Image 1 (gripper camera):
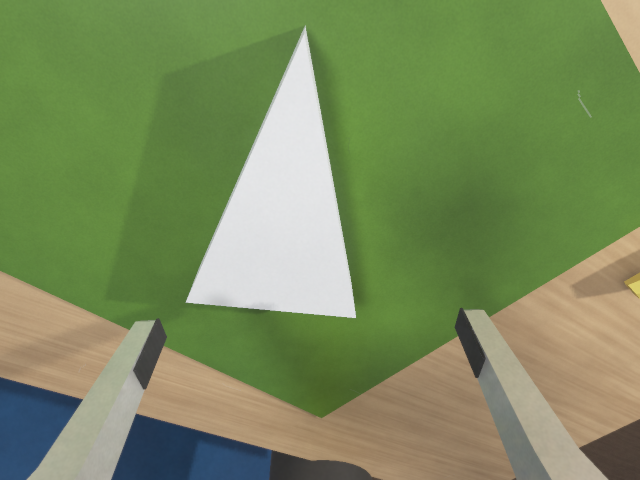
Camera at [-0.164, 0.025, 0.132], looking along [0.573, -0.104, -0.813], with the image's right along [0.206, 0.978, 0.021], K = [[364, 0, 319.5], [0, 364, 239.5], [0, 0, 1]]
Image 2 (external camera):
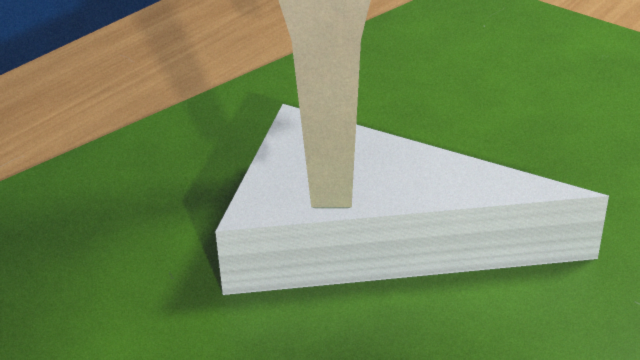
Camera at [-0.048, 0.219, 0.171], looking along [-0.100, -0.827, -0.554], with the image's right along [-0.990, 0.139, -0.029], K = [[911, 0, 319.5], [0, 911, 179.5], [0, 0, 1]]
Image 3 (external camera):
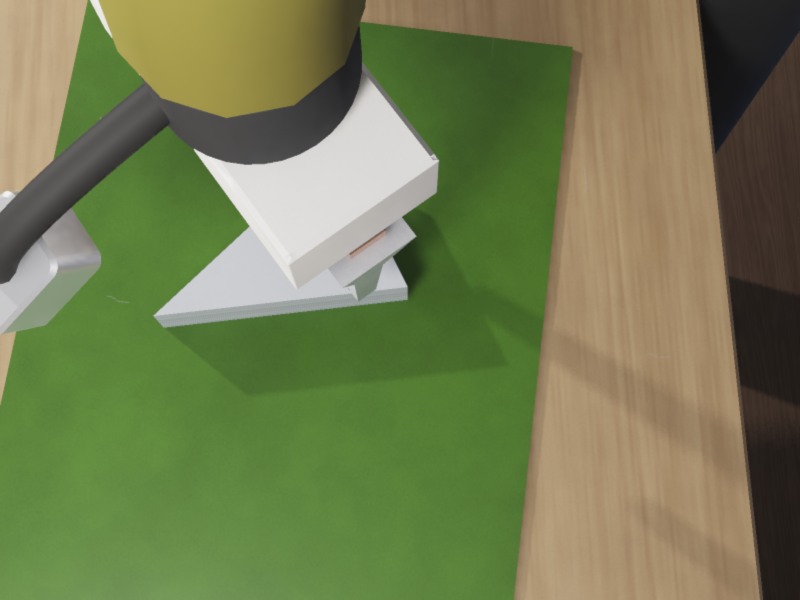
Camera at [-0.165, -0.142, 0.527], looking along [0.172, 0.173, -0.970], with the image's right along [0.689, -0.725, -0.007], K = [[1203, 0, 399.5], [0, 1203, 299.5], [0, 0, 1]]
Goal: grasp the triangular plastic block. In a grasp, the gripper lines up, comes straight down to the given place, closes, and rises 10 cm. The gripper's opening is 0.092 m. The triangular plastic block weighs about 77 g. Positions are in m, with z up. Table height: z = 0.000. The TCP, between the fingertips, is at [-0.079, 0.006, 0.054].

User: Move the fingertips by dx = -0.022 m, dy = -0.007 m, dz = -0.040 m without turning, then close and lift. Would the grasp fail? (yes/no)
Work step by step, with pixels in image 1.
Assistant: Open fingertips: [154, 207] and [403, 198]
Their height above the table: 0.014 m
Way in: clear.
The fingers overlap it by 0.008 m from their tips.
Width at the pads: 0.042 m
Once gripped, the pads press on it about 20° from head-on.
Weight: about 77 g
Center of mass: [282, 228], 0.013 m horizontally from the middle of where it's gripped
The pads can hold that.
Answer: no
